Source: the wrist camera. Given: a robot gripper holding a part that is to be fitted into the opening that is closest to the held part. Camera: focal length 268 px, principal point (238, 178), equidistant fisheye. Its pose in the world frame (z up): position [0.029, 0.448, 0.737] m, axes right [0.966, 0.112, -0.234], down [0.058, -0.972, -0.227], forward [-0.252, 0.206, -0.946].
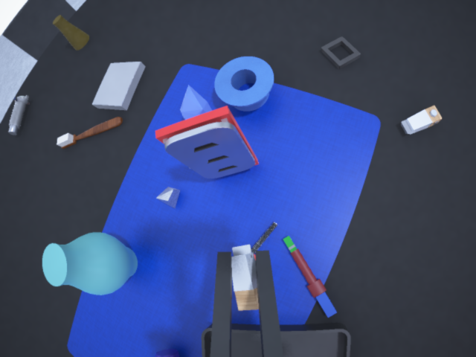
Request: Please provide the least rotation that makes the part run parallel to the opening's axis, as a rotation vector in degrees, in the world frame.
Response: [-2, -1, 2]
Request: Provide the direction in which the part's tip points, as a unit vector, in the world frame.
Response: [-0.30, 0.95, 0.04]
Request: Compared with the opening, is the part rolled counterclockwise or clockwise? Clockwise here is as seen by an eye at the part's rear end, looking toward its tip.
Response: counterclockwise
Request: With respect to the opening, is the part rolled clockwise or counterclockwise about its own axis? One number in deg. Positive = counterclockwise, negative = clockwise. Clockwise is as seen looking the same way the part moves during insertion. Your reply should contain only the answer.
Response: 17
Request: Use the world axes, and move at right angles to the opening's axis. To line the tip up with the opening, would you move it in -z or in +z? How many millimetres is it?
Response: +z, 0.1 mm
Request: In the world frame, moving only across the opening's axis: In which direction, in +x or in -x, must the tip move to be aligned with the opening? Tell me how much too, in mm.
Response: -x, 2.5 mm
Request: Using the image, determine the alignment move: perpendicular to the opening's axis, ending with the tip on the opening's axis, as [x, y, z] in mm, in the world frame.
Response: [-2.5, -0.9, 0.1]
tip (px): (239, 246)
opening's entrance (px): (217, 159)
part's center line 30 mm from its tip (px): (249, 293)
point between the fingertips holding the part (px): (243, 257)
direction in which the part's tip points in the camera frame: [-0.19, -0.95, 0.24]
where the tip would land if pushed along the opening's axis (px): (221, 157)
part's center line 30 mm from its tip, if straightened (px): (250, 293)
